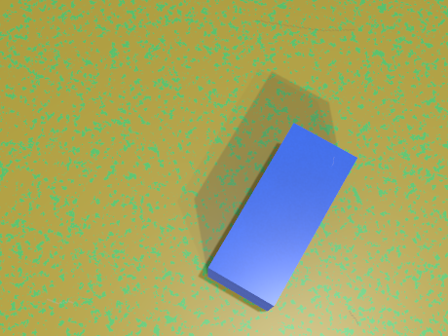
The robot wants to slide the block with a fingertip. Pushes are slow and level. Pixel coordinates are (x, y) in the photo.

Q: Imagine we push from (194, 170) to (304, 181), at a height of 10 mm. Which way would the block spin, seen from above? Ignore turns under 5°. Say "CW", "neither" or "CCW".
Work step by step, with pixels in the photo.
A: In the photo, it goes mostly right.
The center of mass is at (280, 219).
The push's line passes above the center of mass.
Pushing right, above the center of mass, turns it clockwise.
Answer: CW
